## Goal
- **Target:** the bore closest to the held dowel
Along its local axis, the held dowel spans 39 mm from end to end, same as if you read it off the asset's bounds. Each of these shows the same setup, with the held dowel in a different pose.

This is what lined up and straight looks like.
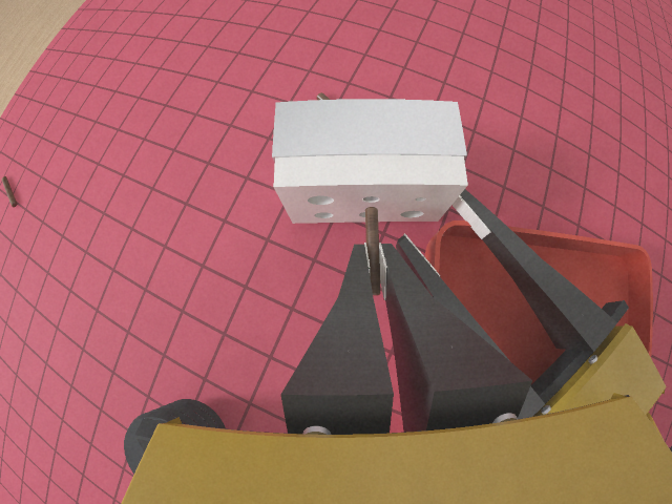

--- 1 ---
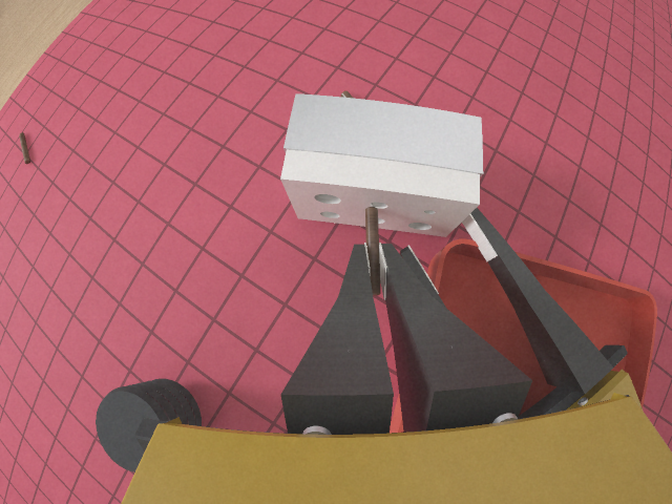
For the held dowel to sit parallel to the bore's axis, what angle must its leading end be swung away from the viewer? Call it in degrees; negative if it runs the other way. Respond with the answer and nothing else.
+0.6
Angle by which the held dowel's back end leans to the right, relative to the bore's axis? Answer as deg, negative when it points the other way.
+8.2
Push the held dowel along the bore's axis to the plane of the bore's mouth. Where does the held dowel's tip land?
(371, 207)
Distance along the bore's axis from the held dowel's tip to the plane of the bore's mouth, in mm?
0.5 mm

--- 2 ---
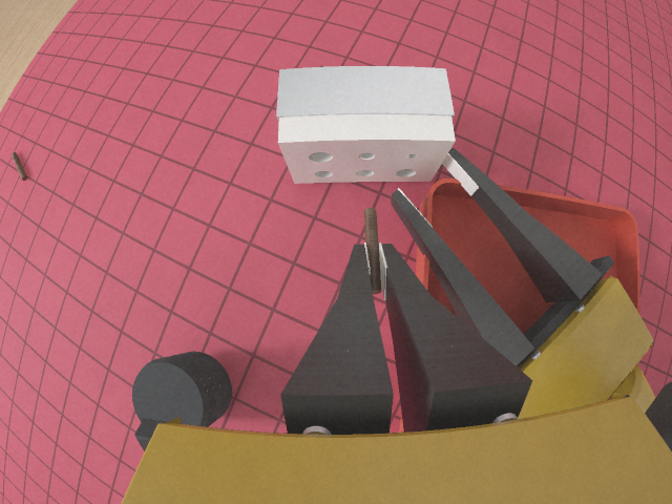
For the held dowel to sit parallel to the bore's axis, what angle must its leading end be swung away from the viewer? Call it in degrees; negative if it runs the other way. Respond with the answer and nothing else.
-10.0
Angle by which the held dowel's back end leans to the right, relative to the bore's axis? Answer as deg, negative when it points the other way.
+1.5
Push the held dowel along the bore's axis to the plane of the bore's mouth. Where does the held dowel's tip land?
(367, 152)
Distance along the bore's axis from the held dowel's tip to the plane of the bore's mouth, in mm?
29.0 mm

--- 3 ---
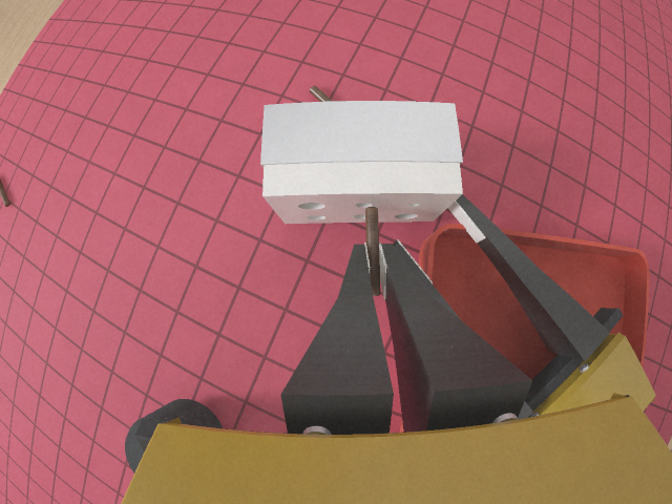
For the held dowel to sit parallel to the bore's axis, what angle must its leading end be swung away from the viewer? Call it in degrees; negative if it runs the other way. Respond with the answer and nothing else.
0.0
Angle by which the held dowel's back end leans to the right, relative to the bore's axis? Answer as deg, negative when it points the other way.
0.0
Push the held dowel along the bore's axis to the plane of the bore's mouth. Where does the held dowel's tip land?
(371, 205)
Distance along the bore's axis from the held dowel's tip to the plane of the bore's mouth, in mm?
1.0 mm

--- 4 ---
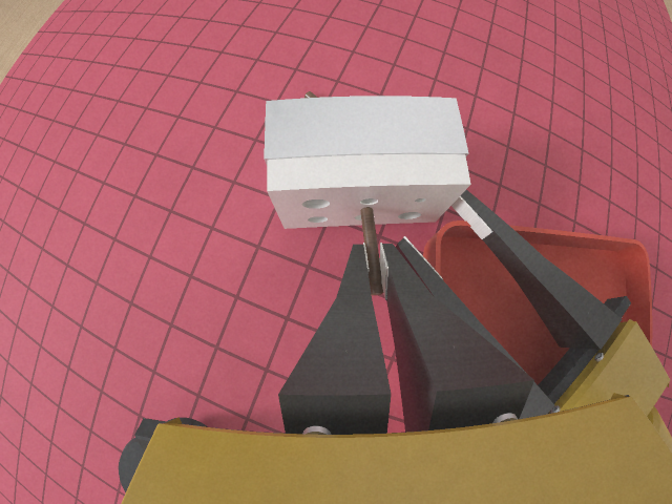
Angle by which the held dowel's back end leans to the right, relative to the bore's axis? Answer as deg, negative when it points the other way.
+2.7
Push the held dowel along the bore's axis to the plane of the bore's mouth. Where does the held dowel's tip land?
(366, 207)
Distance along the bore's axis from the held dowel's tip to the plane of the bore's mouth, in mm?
0.6 mm

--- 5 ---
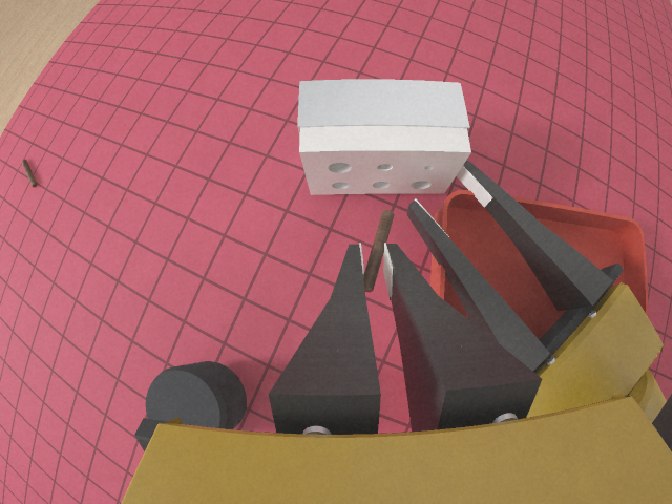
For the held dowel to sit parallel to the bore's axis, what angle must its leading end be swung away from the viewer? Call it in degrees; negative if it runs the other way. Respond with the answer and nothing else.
-13.2
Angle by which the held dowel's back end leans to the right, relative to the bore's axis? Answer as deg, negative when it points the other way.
-16.1
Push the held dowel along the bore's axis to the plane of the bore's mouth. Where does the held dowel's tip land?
(385, 161)
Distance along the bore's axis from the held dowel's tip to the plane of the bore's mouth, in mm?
26.5 mm
